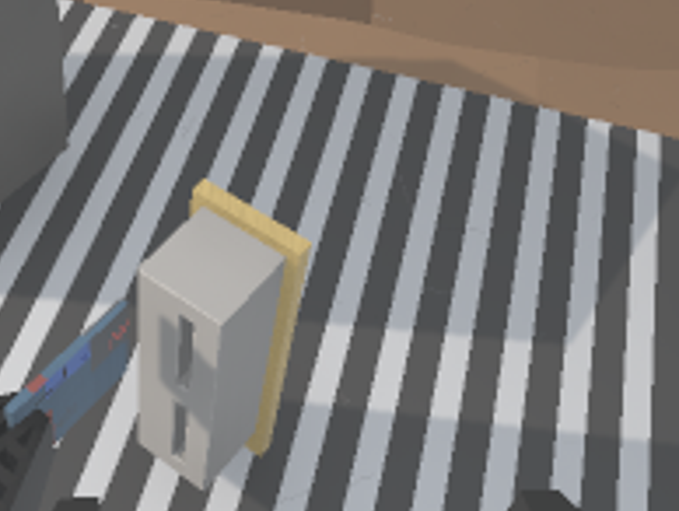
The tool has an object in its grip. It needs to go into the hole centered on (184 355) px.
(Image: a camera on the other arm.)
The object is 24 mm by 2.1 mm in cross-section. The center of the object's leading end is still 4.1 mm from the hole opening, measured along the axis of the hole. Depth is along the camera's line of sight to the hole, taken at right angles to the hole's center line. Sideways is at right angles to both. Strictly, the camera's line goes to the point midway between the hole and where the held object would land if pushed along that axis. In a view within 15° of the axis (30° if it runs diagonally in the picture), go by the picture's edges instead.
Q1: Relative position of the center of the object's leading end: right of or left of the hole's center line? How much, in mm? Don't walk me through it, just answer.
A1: left, 11.4 mm
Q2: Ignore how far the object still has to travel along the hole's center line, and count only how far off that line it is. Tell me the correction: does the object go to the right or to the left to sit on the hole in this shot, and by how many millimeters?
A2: To the right, 11.4 millimeters
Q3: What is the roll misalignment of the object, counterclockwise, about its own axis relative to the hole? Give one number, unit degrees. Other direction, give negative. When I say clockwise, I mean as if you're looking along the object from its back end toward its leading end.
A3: 0
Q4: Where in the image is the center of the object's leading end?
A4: (124, 335)
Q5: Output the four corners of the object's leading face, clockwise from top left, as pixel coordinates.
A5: (120, 297), (128, 303), (128, 369), (121, 364)
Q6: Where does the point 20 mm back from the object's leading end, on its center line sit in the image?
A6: (57, 400)
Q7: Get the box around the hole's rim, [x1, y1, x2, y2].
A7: [176, 315, 192, 391]
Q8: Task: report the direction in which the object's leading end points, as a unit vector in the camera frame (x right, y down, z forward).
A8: [0.64, -0.58, 0.51]
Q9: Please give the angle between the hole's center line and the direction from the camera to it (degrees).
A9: 64°
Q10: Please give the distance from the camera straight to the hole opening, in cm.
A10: 20.7 cm
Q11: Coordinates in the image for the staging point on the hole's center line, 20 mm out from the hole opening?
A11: (119, 423)
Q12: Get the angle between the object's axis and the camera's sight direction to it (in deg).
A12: 65°
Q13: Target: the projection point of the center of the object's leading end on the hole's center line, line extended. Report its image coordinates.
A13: (171, 368)
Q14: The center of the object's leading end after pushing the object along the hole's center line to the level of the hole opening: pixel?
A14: (137, 322)
